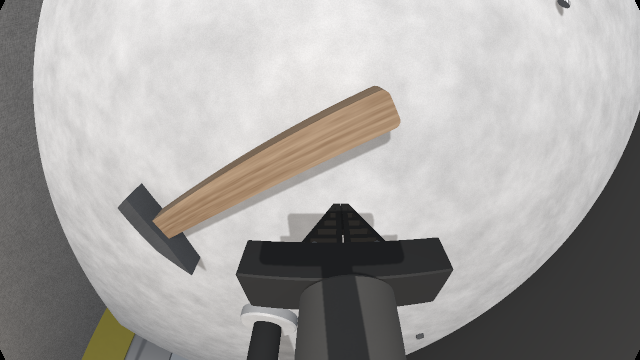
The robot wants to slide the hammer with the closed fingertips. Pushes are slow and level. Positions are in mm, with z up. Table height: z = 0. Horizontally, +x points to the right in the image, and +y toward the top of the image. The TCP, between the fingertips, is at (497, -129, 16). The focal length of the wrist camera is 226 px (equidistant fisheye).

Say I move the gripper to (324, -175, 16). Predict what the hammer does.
It slides along with almost no turn.
